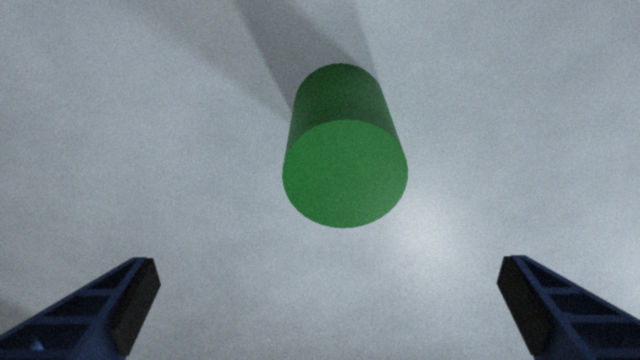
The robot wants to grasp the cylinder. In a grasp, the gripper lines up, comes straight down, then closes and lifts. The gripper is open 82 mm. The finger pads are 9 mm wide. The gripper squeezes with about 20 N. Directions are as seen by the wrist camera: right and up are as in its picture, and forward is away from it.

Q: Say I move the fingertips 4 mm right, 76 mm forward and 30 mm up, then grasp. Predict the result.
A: It's held firmly, and lifts cleanly.

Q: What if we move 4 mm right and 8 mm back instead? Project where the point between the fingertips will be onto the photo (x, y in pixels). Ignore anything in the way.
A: [346, 278]

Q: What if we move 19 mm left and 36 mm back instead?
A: [211, 319]

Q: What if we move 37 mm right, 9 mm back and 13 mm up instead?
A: [495, 221]

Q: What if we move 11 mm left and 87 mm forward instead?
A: [299, 228]

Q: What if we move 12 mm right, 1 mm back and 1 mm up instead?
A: [379, 268]
